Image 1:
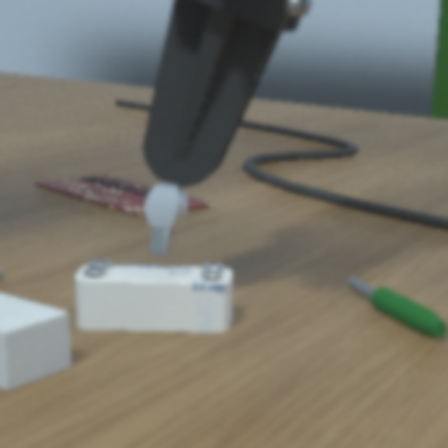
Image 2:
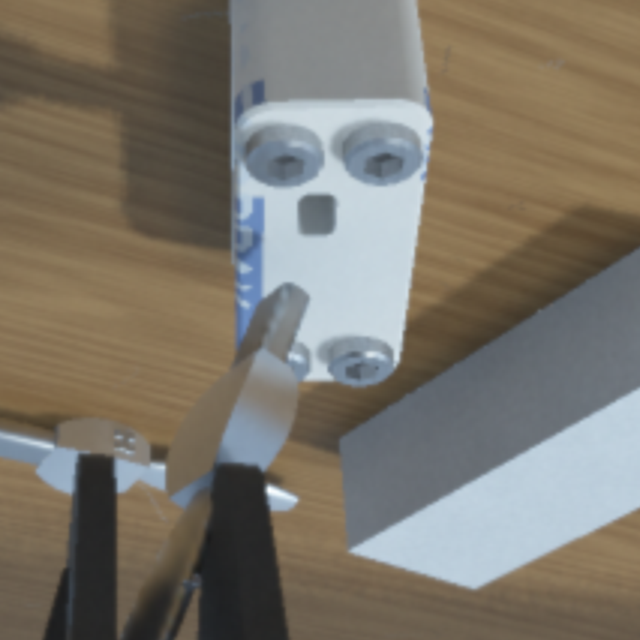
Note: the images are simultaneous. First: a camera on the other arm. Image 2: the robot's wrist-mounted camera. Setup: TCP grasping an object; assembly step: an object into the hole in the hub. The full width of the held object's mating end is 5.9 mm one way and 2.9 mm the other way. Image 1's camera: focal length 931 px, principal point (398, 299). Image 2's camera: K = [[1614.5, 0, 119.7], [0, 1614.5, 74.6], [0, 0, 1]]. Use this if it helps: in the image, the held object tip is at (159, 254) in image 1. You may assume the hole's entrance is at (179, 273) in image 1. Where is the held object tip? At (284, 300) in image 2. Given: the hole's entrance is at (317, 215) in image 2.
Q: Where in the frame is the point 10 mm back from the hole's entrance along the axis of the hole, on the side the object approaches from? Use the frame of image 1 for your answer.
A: (179, 240)
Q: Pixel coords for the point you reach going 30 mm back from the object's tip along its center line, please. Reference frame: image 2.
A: (162, 600)
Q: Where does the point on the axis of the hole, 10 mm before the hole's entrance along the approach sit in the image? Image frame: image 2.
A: (324, 315)
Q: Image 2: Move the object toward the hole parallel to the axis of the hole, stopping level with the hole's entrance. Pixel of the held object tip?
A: (281, 255)
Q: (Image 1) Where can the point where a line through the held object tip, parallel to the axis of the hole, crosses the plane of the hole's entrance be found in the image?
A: (159, 269)
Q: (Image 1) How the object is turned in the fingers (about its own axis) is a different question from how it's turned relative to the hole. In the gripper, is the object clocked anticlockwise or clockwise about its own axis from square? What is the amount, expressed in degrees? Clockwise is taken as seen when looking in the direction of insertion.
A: Clockwise, 23.7°
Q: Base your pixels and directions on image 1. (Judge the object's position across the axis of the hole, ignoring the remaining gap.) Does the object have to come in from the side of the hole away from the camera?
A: Yes
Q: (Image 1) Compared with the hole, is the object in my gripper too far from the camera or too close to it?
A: It's too far from the camera.
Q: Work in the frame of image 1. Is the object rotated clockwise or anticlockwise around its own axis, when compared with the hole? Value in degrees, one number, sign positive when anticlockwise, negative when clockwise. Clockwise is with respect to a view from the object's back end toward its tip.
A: -30.9
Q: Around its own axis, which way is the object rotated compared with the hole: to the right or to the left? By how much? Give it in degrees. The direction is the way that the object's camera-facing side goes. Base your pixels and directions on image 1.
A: Left, 30.9°
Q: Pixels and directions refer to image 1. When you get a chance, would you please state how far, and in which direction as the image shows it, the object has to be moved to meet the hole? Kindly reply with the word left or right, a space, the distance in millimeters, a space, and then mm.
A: right 5.8 mm
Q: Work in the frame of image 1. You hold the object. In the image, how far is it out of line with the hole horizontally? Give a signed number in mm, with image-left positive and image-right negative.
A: +5.8 mm
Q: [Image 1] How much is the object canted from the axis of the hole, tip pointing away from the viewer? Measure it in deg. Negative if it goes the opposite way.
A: -19.6
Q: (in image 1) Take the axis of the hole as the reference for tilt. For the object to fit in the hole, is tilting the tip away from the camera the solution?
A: Yes
